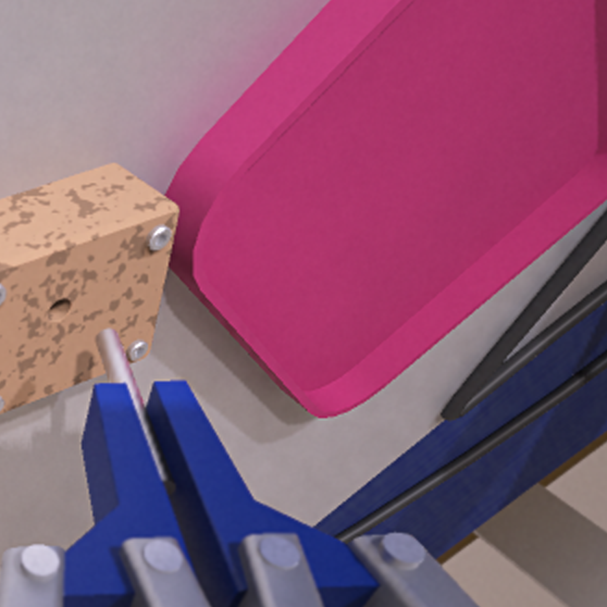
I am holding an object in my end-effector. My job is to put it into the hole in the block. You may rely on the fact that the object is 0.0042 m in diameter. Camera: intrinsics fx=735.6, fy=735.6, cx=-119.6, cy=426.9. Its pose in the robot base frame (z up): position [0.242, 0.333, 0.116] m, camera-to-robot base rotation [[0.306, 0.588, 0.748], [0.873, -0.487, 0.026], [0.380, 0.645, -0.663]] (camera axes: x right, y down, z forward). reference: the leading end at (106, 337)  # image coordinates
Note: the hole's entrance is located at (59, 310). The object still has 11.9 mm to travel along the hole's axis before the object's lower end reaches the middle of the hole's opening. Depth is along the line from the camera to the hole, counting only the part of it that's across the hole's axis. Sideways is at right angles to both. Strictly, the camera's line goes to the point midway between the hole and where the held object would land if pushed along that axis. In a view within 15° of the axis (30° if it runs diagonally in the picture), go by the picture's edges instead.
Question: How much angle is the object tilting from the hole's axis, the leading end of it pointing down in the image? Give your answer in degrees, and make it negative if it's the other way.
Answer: -16

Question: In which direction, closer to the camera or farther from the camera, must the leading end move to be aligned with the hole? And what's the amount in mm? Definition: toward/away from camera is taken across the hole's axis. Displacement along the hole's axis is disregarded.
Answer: closer, 0.8 mm

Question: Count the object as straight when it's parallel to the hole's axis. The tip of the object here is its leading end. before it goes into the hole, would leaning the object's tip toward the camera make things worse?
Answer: no

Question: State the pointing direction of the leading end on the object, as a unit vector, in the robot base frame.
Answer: [0.10, 0.36, -0.93]

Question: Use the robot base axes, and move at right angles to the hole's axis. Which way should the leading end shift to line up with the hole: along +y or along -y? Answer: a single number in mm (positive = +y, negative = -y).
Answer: -2.5

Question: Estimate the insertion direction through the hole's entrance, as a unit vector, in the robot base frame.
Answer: [0.00, 0.00, -1.00]
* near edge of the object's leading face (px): (100, 331)
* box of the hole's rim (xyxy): [48, 299, 71, 321]
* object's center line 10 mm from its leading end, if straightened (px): (139, 370)
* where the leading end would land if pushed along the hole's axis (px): (70, 303)
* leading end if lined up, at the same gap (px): (94, 345)
